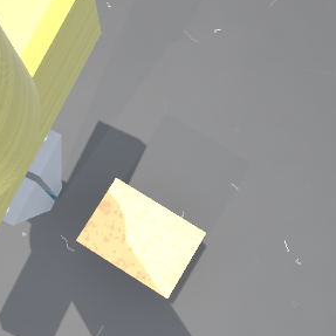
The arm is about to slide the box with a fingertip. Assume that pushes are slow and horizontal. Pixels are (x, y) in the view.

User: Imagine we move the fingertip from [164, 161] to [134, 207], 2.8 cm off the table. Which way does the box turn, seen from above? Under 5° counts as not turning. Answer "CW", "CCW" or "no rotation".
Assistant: CCW
